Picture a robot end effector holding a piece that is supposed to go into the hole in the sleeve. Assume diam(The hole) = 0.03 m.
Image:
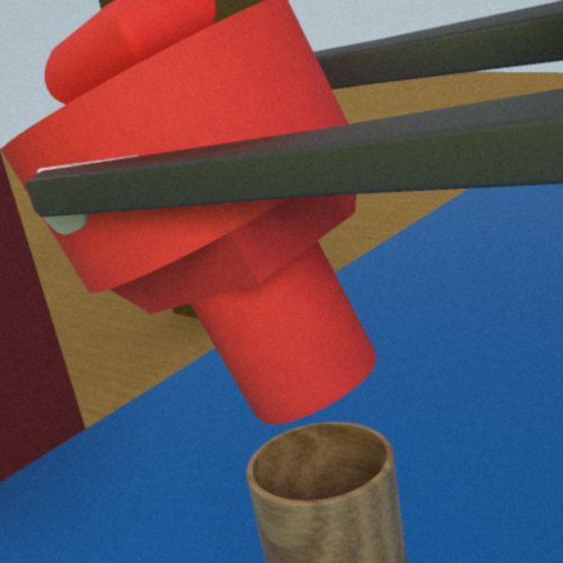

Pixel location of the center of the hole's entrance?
(319,460)
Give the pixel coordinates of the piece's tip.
(317,387)
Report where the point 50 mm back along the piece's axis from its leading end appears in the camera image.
(193,163)
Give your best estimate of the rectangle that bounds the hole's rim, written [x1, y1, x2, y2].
[252, 424, 386, 500]
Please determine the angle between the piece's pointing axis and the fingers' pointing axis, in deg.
108°
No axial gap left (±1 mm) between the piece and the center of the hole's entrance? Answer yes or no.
no
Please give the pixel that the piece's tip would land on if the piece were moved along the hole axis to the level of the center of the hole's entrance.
(332,476)
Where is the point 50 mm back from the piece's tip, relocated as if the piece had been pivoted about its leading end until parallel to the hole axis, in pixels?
(277,143)
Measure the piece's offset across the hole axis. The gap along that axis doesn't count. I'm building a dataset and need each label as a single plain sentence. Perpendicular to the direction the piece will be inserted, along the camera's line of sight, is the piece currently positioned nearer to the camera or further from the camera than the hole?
It is positioned nearer to the camera.
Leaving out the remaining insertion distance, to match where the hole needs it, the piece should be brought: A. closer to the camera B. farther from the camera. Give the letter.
B
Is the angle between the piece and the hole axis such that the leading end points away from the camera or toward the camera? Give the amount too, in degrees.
toward, 11°
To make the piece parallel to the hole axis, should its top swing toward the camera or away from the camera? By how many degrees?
toward, 11°
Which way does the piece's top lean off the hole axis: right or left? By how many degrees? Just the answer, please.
left, 19°
